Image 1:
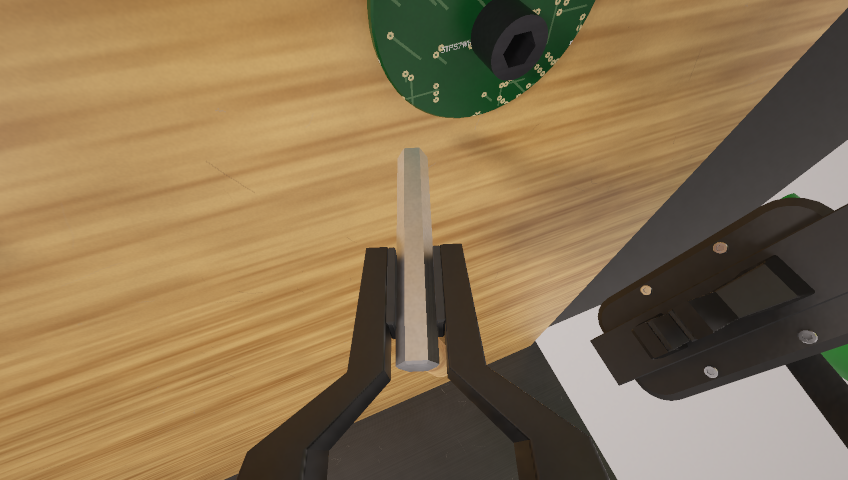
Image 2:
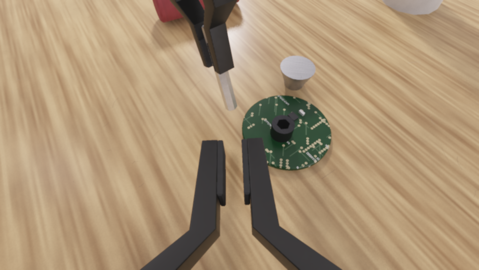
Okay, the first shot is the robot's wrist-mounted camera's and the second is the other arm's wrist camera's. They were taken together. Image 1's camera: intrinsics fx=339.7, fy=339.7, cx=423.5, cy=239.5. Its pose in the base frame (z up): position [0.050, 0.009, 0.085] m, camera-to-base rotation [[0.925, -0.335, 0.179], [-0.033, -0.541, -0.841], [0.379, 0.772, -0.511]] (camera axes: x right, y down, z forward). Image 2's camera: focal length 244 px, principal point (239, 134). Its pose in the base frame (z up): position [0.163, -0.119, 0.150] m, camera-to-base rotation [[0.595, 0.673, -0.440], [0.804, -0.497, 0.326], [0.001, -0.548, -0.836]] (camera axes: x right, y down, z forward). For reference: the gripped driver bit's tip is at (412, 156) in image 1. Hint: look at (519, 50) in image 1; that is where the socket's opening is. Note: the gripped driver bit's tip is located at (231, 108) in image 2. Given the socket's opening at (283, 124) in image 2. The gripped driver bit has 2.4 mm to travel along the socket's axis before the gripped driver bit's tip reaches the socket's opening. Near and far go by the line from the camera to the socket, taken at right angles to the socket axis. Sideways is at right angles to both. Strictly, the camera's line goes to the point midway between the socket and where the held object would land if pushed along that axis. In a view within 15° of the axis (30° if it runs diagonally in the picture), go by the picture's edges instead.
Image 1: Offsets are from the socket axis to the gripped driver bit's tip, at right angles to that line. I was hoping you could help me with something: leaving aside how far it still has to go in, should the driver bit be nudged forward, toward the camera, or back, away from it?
forward
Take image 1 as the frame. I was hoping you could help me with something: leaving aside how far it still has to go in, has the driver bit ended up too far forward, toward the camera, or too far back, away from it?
back
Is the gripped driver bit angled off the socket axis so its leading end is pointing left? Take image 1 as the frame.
No
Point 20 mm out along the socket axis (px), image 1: (567, 94)
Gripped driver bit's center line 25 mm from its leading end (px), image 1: (414, 229)
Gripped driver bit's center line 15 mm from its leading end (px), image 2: (226, 89)
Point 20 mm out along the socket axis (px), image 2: (288, 105)
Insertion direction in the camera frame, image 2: [0.00, 0.55, 0.84]
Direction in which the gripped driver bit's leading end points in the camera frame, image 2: [0.21, 0.75, 0.63]
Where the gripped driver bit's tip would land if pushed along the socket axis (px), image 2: (231, 110)
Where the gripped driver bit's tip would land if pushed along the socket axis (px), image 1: (409, 151)
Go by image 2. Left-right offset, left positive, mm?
37 mm
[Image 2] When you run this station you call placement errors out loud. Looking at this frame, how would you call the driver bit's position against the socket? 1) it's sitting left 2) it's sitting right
1
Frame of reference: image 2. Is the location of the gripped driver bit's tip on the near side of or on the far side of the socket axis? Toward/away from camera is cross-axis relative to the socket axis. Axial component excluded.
Far side
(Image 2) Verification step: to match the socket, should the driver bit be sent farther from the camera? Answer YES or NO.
NO
